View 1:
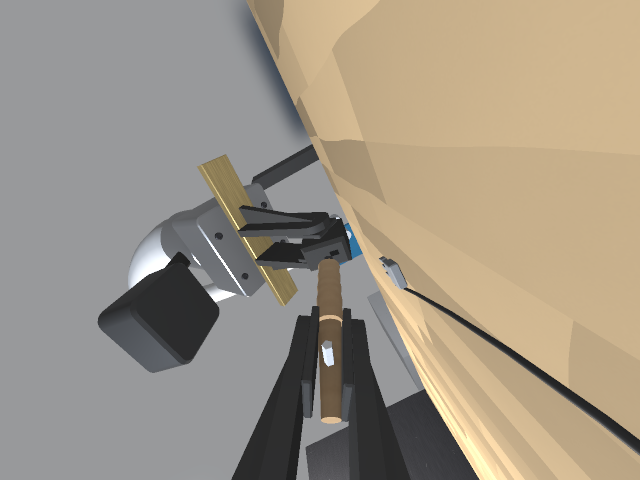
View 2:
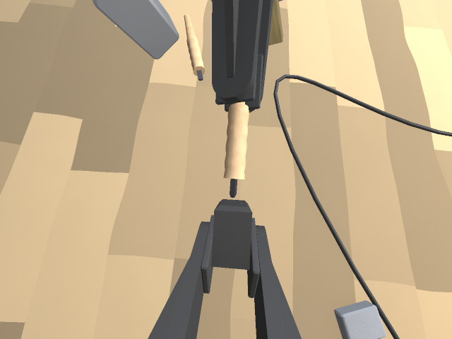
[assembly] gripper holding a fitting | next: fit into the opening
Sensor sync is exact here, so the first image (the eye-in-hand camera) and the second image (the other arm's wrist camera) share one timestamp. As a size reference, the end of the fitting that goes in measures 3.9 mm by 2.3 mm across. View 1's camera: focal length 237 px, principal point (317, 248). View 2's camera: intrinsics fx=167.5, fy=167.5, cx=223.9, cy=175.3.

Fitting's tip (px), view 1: (328, 257)
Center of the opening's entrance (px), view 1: (334, 253)
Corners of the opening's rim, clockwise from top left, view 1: (329, 251), (337, 249), (339, 254), (331, 256)
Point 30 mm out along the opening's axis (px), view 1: (336, 294)
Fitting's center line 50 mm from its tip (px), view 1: (330, 347)
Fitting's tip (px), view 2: (232, 197)
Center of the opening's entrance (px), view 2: (232, 201)
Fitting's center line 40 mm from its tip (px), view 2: (238, 110)
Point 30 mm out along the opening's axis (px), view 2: (235, 137)
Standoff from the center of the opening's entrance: 2.1 mm
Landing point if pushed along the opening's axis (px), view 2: (232, 202)
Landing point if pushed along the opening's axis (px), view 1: (328, 254)

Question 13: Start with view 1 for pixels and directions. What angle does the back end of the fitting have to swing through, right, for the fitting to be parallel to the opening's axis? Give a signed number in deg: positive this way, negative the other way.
-0.3

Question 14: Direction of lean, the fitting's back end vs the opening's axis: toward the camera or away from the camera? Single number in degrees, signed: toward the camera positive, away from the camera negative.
-0.8

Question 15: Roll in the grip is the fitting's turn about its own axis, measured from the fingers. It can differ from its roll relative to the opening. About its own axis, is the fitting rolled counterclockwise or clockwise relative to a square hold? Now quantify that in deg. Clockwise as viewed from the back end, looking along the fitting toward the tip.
Can't tell exactly from this view: somewhere between 6.0° clockwise and 24.0° counterclockwise. A closer look or another angle would help.

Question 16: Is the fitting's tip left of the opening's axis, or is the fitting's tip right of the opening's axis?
Left

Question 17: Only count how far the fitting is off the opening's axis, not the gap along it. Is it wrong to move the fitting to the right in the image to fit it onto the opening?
No

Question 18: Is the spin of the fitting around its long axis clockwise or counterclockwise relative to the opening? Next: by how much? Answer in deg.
Unclear from this view: probably between 21.0° clockwise and 10.0° counterclockwise. A closer look or another angle would help.

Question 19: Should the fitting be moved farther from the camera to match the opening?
No

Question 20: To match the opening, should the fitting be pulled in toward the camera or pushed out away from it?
Pulled in
